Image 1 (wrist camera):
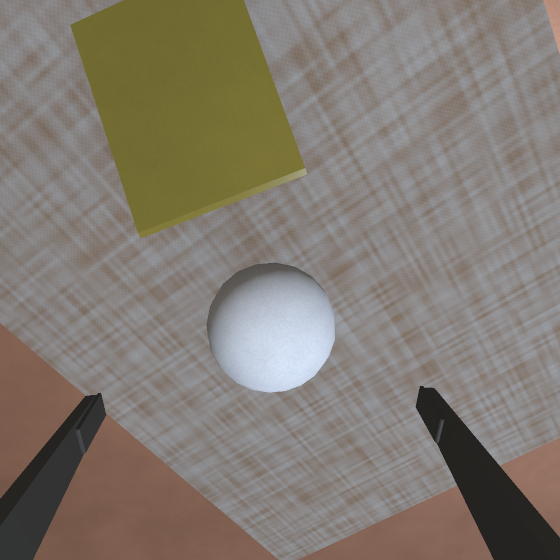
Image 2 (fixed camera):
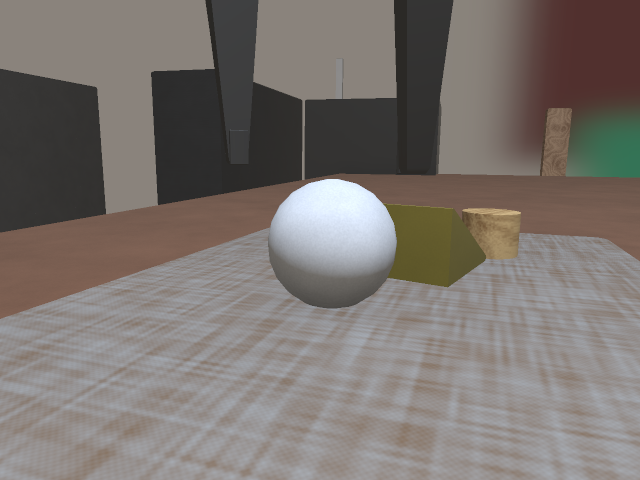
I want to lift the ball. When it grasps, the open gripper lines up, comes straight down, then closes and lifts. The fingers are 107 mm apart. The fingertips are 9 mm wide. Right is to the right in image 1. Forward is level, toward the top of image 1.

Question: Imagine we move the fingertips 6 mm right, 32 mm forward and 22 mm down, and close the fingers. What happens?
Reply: It slips out as the fingers close.

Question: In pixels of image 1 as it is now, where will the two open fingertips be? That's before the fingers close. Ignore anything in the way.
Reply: (129, 289) and (423, 287)

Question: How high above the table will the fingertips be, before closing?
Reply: 34 mm

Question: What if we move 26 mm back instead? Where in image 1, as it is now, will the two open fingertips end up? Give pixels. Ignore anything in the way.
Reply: (117, 459) and (407, 450)

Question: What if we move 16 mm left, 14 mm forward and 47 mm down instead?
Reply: (105, 305) and (346, 302)

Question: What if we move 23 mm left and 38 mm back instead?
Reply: (60, 485) and (343, 475)

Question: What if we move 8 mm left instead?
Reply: (80, 403) and (395, 395)

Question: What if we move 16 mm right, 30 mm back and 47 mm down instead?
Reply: (187, 382) and (401, 378)

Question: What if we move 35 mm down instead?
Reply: (137, 345) and (385, 341)

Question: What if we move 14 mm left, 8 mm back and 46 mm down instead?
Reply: (116, 347) and (346, 343)
